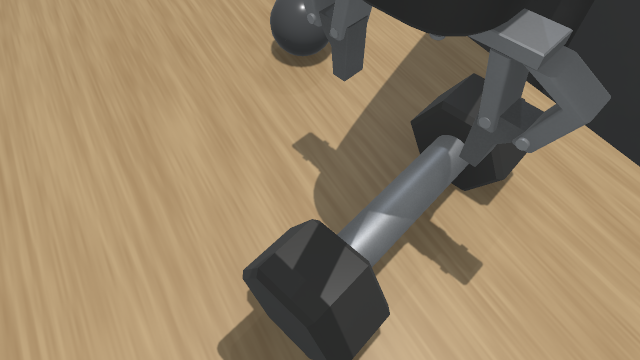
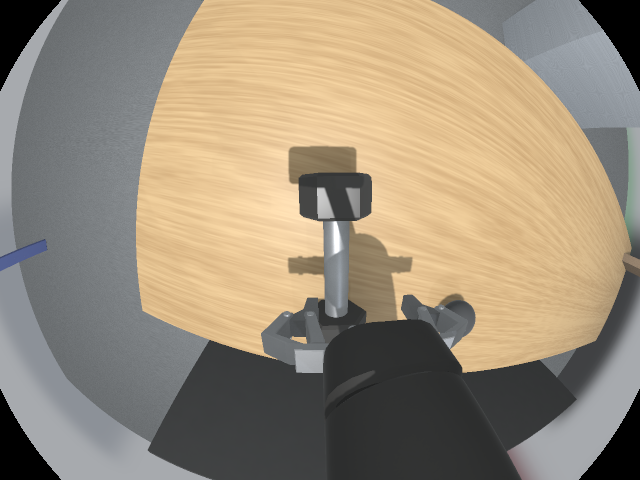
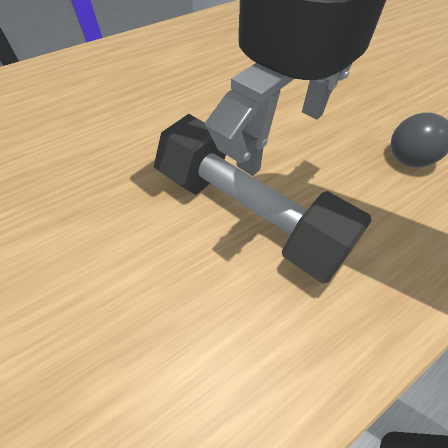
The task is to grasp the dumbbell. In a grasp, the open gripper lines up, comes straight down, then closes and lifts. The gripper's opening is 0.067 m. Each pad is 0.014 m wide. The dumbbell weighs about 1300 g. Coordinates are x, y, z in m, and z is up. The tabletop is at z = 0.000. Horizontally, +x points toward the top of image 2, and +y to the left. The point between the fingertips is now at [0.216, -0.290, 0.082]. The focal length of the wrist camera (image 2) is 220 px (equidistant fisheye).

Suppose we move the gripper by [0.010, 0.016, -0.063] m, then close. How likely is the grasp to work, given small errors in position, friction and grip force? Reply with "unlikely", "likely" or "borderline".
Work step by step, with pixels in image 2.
Open fingertips: [302, 263] and [367, 263]
Their height above the table: 0.019 m
Way in: clear.
The fingers overlap it by 0.022 m from their tips.
Width at the pads: 0.023 m
Once gripped, the pads press on it head-on.
Weight: about 1300 g
Center of mass: [336, 267], 0.000 m horizontally from the middle of where it's gripped
The pads can hold that.
Answer: likely
